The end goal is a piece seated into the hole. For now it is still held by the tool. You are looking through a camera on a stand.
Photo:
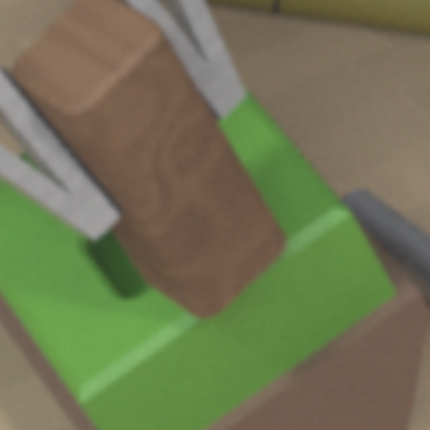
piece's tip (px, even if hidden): (217, 262)
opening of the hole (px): (151, 233)
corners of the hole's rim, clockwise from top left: (75, 236), (176, 164), (228, 230), (125, 303)
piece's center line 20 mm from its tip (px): (164, 176)
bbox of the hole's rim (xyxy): [75, 164, 228, 303]
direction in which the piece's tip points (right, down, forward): [0.48, 0.52, 0.71]

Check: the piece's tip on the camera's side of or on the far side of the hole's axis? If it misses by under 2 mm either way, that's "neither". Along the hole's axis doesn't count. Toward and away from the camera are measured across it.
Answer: camera's side

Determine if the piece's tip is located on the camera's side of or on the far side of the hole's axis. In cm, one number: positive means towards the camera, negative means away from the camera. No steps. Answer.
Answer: 1.53

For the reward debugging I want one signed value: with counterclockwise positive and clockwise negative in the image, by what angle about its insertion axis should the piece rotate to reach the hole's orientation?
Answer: -12°
